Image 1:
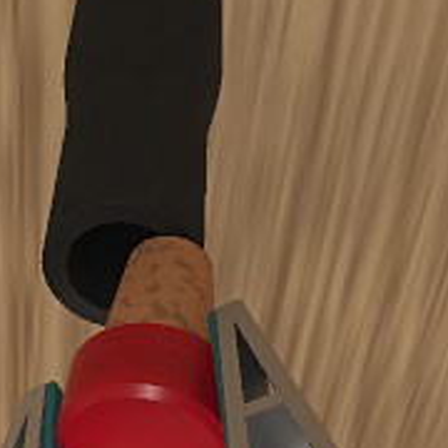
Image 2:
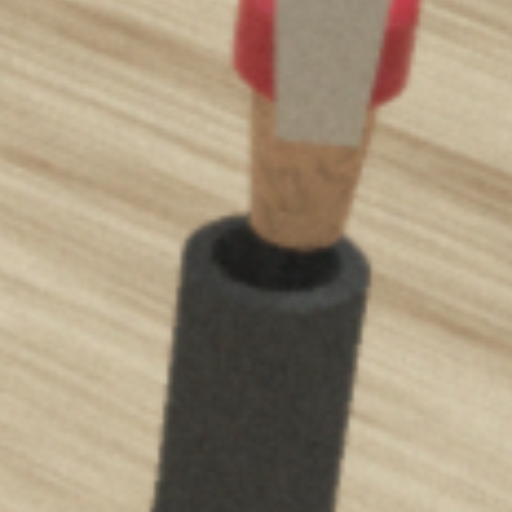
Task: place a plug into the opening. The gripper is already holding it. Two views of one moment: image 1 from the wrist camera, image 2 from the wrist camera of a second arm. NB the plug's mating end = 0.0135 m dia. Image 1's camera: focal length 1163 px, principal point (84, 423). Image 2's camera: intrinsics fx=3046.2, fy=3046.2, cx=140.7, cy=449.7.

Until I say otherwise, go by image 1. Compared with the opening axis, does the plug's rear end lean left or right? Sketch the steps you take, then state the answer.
Tip at (170, 270)
20 mm back along its center line: (151, 385)
If it were straight, that would be at (163, 380)
The difference has a component of 11.4 px left
At about 8.94 px/mm, that's 11.4 / 8.94 = 1.3 mm
Its rear end leans asin(1.3 / 20) = 4° that way, so its tip points right
=> Left
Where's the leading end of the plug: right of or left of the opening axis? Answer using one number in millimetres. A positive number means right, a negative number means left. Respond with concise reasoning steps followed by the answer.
Tip at (170, 270), opening at (122, 268)
Gap along the axis ≈ 1.6 mm
Pushed straight in, it lands at (170, 262)
Its miss has a component of 47.8 px right
Scale that way ≈ 7.99 px/mm
Offset = 47.8 / 7.99 = 6.0 mm
=> 6.0
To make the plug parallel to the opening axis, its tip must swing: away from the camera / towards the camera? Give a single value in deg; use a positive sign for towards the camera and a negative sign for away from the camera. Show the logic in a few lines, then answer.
If it were straight, the plug would be seen about 38° from end-on
It's seen about 41° from end-on
Its rear end leans 41 - 38 = 3° away from the camera, so its tip points towards the camera
=> -3
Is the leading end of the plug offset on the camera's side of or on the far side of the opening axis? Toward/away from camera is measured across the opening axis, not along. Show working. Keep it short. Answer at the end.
Image 1: tip at (170, 270), opening at (122, 268)
Image 2: tip at (297, 220), opening at (277, 258)
Let g be the gap along the axis, d the offset away from image 1's camera, and s the offset to the right in image 1
s ≈ 6.0 mm
In image 1 it looks -0.4 mm out along the axis: 0.61 g + 0.79 d - 0.03 s = -0.4
In image 2 it looks 4.3 mm out along the axis: 0.87 g - 0.25 d + 0.43 s = 4.3
Solving: g = 1.6 mm, d = -1.5 mm
=> Camera's side
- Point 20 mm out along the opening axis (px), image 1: (110, 377)
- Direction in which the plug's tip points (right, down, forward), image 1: [0.15, -0.74, 0.66]
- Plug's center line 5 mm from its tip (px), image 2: (302, 182)
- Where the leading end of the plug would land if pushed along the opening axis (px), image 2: (295, 232)
